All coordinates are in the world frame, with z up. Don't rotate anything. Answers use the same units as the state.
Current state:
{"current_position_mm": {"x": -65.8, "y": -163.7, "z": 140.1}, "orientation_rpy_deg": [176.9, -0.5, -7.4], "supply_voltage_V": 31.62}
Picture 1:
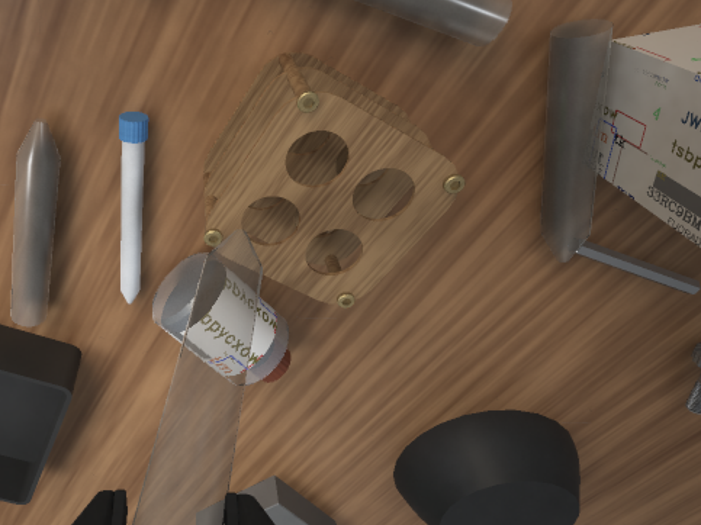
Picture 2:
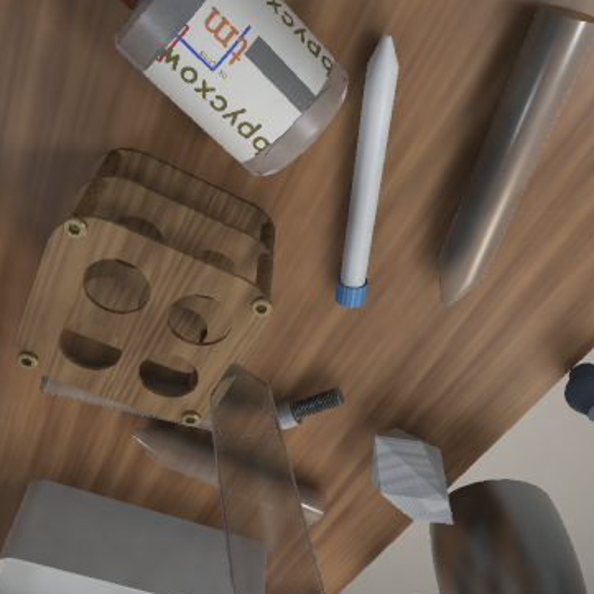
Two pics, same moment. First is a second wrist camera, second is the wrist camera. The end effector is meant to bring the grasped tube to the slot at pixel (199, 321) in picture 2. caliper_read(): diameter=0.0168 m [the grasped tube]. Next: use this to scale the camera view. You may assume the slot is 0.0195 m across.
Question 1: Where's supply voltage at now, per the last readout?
31.62 V

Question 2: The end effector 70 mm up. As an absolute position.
{"x": -65.8, "y": -163.7, "z": 210.1}

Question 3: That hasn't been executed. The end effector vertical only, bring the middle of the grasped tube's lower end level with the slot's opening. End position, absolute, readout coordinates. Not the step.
{"x": -65.8, "y": -163.7, "z": 124.5}
